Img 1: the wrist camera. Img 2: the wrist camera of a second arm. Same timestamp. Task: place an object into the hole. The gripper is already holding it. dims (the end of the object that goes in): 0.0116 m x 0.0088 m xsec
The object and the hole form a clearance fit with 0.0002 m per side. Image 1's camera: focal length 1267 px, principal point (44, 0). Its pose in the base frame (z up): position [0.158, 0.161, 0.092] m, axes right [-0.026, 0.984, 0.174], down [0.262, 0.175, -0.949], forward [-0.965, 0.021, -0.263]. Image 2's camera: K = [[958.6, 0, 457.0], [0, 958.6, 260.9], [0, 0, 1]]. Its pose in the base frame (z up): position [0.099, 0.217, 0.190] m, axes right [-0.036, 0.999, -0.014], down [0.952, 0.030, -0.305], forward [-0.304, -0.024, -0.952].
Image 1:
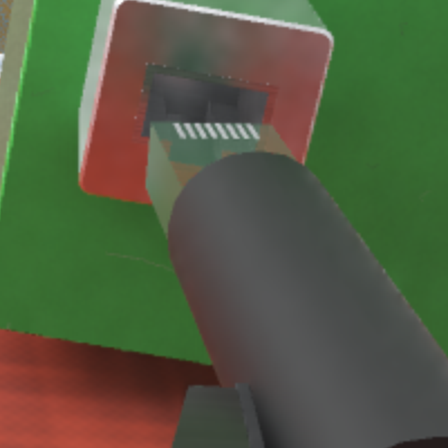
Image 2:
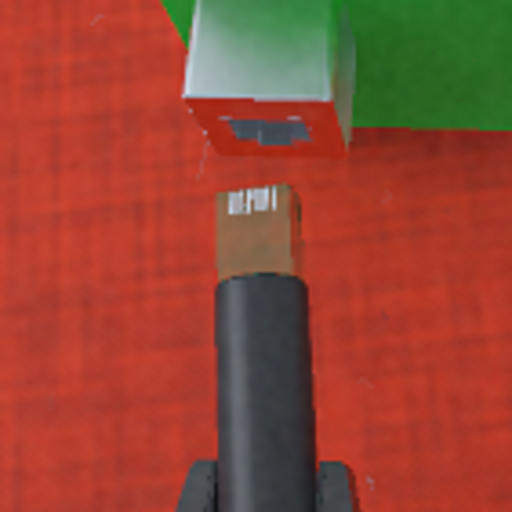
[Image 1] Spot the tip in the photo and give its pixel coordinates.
(207, 154)

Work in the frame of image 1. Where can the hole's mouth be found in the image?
(204, 114)

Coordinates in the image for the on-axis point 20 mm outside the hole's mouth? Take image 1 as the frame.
(225, 193)

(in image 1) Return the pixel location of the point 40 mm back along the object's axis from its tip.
(344, 403)

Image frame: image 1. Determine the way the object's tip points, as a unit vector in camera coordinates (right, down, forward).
[-0.10, -0.29, 0.95]

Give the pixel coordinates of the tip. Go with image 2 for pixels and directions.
(258, 194)

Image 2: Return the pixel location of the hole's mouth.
(269, 130)

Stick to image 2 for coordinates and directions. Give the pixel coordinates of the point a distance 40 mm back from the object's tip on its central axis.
(267, 450)

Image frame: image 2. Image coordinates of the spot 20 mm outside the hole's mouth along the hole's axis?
(257, 247)

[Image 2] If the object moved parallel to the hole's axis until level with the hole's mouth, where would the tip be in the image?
(265, 130)

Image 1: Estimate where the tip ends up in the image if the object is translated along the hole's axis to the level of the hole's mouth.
(197, 113)

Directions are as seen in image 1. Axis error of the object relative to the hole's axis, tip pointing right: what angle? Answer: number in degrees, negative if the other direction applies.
-7

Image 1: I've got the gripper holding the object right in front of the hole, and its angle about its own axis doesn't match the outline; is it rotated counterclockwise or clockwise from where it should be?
It's rotated 7° counterclockwise from where it should be.

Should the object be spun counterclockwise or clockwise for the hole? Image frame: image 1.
Clockwise

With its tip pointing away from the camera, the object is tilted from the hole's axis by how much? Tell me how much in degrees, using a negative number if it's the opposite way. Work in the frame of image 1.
-4

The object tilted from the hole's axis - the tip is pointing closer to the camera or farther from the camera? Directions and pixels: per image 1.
Closer

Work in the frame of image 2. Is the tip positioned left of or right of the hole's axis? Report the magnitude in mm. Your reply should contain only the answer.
Left, 1 mm

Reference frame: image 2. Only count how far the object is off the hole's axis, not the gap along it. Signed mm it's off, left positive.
1 mm
